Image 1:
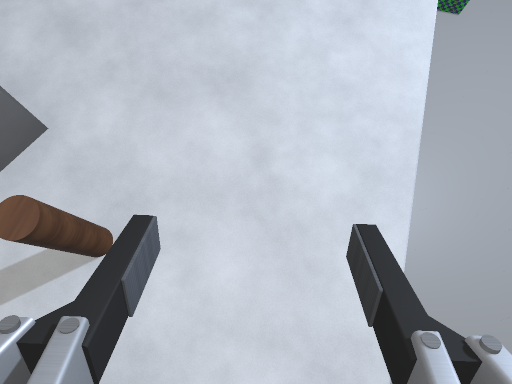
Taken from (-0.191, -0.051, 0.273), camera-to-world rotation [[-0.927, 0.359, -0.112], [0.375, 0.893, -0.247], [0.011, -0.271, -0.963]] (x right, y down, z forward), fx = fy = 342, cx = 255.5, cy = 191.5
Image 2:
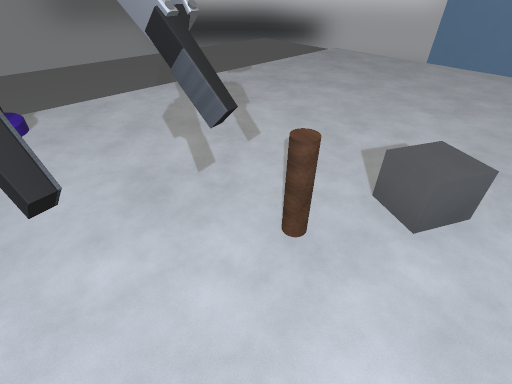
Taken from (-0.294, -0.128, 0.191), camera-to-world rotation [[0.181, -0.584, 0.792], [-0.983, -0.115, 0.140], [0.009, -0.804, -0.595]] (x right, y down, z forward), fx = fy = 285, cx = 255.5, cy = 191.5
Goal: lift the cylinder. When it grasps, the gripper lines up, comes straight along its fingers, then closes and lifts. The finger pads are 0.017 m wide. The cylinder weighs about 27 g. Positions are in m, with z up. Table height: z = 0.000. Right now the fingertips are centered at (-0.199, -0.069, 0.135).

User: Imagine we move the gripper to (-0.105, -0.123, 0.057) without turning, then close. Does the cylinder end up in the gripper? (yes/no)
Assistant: yes

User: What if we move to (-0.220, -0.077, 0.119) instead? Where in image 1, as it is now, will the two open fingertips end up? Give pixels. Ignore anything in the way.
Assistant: (206, 205) and (373, 212)

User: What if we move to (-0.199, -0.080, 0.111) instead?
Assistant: (165, 220) and (326, 227)
